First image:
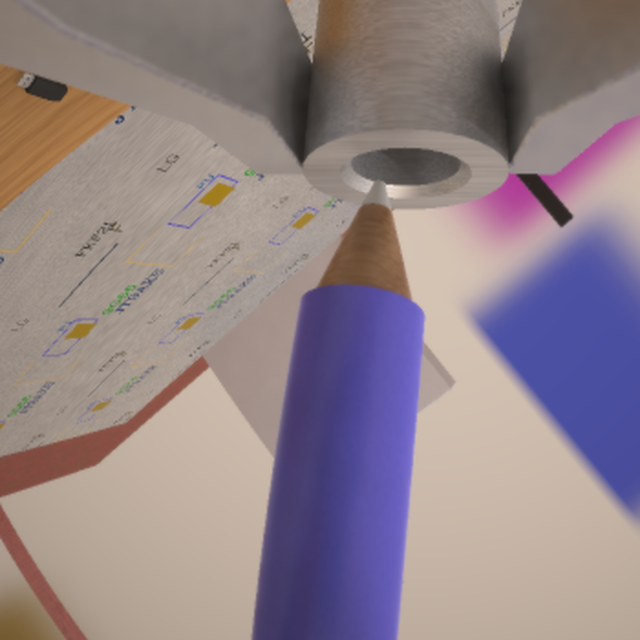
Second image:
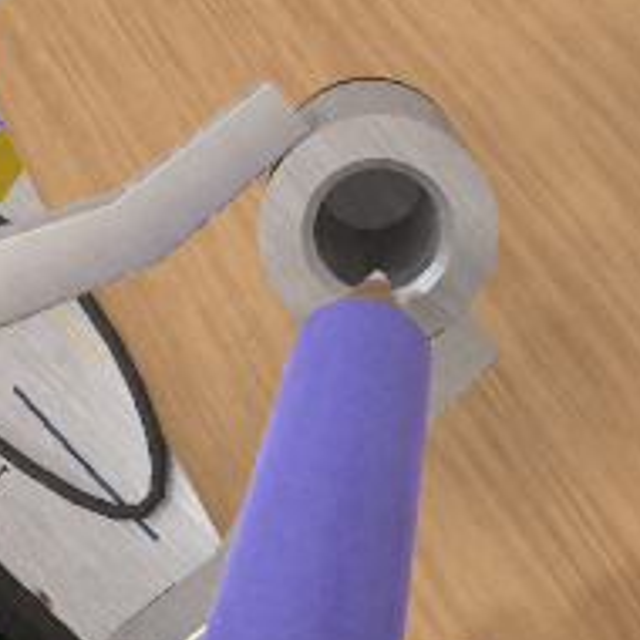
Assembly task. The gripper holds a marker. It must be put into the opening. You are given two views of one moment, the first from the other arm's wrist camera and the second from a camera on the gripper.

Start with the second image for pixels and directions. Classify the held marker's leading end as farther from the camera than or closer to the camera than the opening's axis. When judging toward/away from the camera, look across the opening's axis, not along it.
farther

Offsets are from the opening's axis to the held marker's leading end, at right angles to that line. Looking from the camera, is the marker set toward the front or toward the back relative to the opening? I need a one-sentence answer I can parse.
It is set toward the back.

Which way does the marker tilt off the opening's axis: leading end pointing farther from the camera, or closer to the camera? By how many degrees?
closer, 11°

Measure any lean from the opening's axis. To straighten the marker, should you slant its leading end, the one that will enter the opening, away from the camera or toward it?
away

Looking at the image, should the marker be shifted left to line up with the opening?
No

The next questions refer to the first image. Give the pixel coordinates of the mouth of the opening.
(405, 175)

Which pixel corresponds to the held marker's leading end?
(379, 183)

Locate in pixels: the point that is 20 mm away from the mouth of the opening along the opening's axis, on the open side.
(404, 287)

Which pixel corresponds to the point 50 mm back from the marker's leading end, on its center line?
(340, 488)

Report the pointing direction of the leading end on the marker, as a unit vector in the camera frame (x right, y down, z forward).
[0.08, -0.85, 0.52]

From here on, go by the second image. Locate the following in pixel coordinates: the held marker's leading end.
(378, 276)

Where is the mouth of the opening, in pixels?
(378, 234)

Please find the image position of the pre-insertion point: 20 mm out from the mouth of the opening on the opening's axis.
(383, 271)

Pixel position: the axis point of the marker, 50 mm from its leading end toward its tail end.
(336, 485)

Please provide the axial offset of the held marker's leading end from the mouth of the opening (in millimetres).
3.0 mm

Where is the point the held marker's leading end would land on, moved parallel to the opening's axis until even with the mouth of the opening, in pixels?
(377, 270)

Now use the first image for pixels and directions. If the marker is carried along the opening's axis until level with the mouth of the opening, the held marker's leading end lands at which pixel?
(380, 167)

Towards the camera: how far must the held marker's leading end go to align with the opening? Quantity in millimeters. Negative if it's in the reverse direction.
-3.5

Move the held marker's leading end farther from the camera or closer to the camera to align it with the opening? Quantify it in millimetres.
farther, 3.5 mm

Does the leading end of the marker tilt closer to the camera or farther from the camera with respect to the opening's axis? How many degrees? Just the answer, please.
farther, 13°

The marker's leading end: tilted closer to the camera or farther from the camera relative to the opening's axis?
farther
